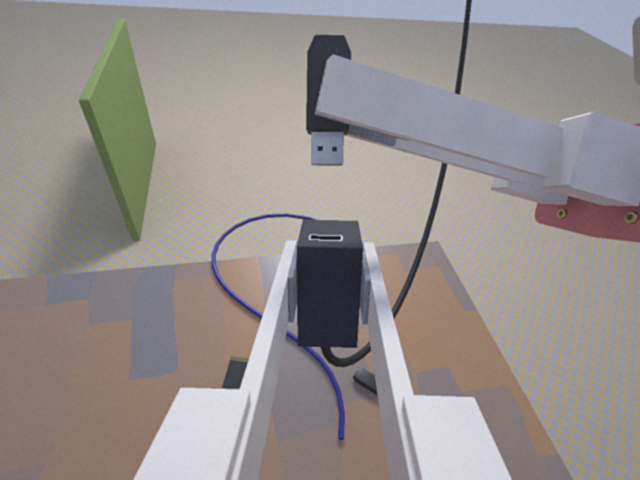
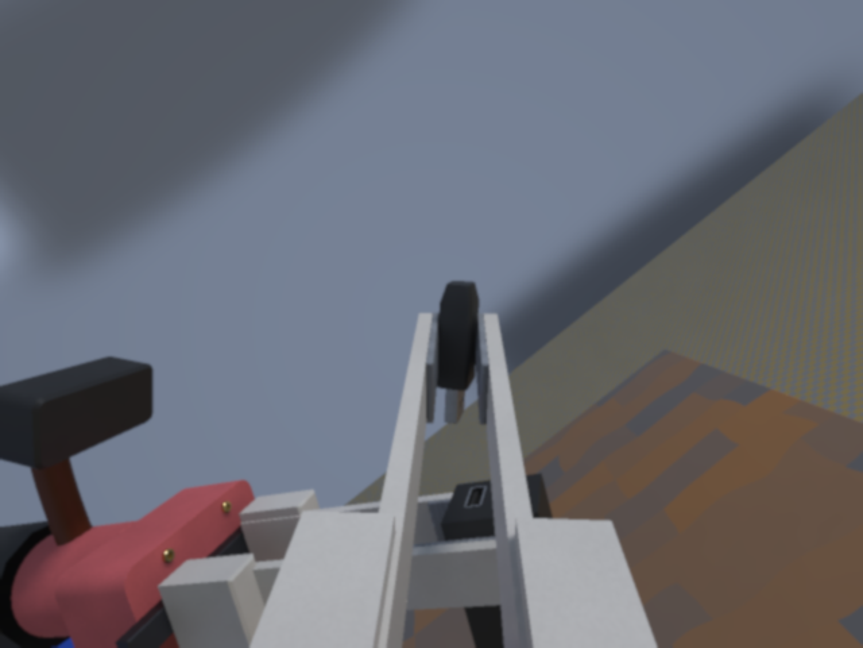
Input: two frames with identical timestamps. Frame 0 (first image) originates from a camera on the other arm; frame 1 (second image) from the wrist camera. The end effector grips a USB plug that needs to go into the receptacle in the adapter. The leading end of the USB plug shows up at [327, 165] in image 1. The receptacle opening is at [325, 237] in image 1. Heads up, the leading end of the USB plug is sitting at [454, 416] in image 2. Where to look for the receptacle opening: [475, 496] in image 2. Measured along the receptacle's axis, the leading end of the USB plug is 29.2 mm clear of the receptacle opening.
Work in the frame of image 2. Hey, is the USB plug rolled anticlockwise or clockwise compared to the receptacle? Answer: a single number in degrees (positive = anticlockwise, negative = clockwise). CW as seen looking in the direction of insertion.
0
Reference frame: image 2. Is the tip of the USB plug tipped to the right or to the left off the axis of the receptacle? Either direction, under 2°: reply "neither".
Left
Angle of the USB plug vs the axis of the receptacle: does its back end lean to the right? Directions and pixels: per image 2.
Yes
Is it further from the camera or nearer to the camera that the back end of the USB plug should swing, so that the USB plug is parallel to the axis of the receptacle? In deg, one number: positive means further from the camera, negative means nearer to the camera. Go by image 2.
5
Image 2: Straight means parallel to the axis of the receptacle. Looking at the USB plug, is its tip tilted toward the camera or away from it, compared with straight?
away
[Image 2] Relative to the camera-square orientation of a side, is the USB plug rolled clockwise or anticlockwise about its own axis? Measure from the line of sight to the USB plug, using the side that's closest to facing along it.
Clockwise
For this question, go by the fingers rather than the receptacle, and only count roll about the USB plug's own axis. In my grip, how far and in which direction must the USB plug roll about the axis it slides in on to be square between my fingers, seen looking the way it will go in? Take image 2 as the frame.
11° counterclockwise
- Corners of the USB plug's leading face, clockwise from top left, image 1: [310, 164], [343, 164], [342, 166], [311, 165]
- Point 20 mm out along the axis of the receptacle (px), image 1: [326, 189]
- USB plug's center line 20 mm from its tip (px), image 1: [328, 110]
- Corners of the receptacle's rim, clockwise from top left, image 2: [472, 488], [485, 486], [479, 504], [465, 506]
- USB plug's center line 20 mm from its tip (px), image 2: [457, 359]
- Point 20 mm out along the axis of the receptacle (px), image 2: [461, 442]
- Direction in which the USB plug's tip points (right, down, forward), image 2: [-0.04, 0.98, 0.20]
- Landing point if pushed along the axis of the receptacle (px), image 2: [475, 496]
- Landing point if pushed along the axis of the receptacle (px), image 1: [325, 237]
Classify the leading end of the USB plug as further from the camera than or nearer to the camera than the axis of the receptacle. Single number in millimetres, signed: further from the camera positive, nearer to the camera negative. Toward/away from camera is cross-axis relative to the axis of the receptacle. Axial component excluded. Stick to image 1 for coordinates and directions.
0.0
